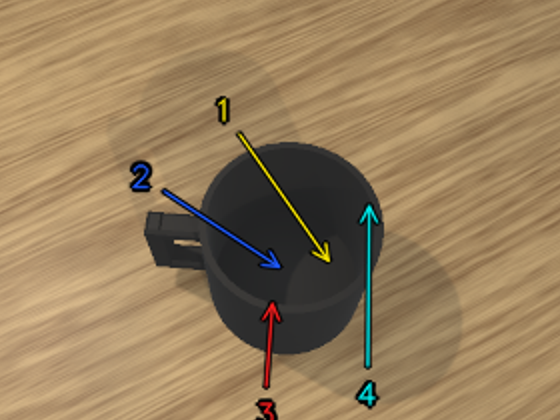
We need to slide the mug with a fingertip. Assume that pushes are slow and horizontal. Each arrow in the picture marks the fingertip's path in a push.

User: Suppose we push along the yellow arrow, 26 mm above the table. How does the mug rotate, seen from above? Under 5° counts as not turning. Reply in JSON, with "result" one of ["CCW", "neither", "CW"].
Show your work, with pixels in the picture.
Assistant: The push goes from (239, 134) to (328, 260).
In the picture, it goes mostly down.
The center of mass is at (276, 257). Projected to the push's height, it's at (275, 261).
The push's line passes right of the center of mass.
Pushing down, right of the center of mass, turns it clockwise.
Answer: {"result": "CW"}
